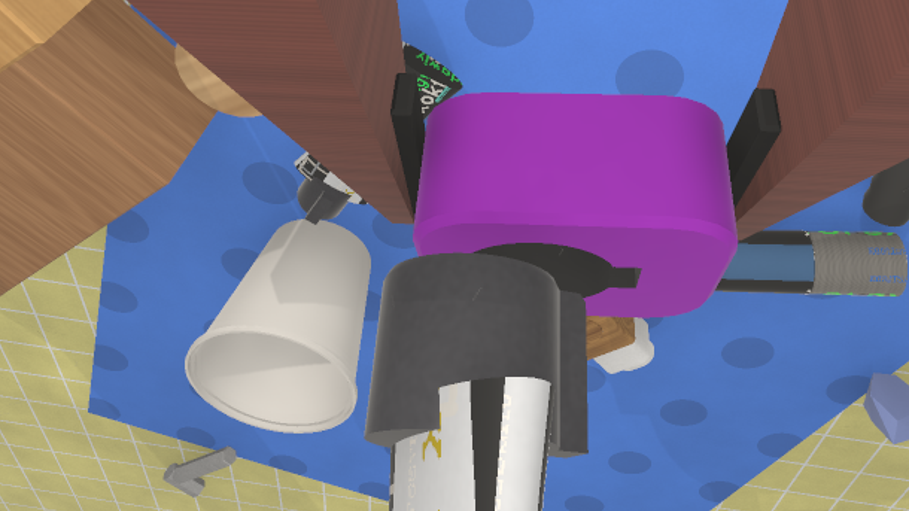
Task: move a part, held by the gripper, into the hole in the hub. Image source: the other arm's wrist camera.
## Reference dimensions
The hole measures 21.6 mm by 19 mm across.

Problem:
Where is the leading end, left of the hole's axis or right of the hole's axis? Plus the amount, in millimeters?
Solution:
Left, 6.7 mm

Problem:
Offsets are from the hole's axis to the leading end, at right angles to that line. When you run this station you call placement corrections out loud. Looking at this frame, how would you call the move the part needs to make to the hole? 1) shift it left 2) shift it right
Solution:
2

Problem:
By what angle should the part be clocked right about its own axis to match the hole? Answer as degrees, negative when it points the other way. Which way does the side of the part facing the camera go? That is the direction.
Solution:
-25

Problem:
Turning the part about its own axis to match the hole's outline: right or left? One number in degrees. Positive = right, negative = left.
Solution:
-25

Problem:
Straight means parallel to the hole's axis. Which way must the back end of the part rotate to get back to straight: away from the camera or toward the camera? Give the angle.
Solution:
Toward the camera, 2°

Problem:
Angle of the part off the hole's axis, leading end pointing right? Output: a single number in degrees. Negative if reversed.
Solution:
-1

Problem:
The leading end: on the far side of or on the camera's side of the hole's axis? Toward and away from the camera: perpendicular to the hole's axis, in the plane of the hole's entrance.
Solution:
Camera's side

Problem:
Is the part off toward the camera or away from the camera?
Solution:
toward the camera

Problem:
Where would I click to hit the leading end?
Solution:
[472, 282]

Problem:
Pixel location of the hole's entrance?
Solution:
[536, 274]

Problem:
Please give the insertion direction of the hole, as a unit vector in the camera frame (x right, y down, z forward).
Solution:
[0.06, -0.84, 0.54]

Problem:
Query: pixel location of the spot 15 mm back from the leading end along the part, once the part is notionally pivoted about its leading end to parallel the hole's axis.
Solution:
[459, 453]

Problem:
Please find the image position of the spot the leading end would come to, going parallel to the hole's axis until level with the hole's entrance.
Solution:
[477, 208]
